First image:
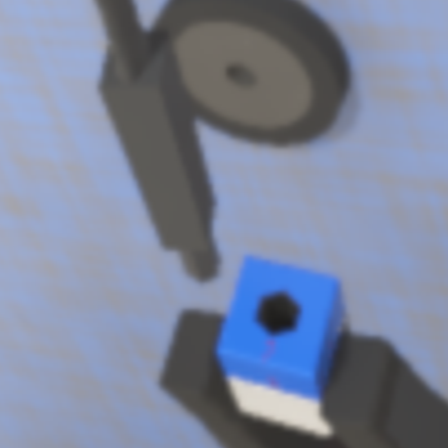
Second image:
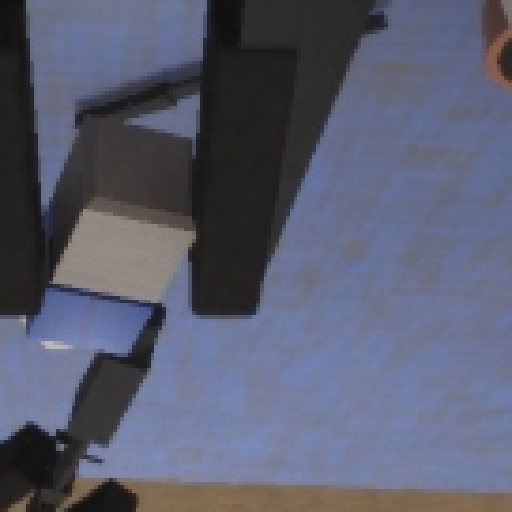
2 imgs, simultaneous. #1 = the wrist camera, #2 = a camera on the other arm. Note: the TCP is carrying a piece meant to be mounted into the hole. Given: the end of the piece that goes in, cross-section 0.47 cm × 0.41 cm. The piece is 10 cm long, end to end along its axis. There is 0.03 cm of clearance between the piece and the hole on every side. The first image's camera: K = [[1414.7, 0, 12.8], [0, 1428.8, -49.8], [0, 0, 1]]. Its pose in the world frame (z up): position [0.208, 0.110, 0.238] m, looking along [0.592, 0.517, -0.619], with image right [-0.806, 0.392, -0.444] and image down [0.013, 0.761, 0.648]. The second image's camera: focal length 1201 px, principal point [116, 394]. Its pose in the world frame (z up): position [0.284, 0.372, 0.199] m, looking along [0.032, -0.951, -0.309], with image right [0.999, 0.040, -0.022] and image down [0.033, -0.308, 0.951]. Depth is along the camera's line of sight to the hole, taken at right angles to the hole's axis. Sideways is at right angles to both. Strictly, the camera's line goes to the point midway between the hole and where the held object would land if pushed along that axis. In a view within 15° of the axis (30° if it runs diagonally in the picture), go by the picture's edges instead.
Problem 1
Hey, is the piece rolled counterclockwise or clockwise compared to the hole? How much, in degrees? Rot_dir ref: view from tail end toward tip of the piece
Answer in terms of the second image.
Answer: 11 deg counterclockwise

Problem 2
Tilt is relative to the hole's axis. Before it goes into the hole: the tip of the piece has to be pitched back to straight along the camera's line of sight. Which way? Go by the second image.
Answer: Away from the lens

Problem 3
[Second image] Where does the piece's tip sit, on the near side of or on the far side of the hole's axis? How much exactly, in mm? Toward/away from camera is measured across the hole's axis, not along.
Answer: 5.8 mm to the far side

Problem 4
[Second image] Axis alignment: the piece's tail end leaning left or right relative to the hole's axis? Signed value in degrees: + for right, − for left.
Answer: 1

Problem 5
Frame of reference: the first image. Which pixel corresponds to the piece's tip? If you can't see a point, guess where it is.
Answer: [204, 268]

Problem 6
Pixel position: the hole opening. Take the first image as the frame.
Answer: [278, 313]

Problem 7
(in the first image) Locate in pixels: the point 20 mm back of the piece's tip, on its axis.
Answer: [169, 165]

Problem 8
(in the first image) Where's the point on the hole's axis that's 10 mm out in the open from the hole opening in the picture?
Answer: [268, 281]

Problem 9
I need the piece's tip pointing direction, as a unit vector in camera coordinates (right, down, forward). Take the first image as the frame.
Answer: [0.28, 0.72, 0.63]

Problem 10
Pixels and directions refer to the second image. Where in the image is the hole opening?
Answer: [77, 303]

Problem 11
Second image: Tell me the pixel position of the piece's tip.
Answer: [149, 312]

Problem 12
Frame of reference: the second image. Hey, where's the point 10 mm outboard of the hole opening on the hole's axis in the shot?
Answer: [54, 349]

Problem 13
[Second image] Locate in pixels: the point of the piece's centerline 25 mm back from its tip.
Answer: [109, 385]

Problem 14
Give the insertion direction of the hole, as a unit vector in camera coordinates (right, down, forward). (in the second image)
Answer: [0.30, -0.51, -0.81]

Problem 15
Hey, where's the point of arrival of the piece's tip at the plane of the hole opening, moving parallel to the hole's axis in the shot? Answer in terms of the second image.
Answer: [155, 302]

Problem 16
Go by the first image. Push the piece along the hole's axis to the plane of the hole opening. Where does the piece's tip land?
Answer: [206, 275]
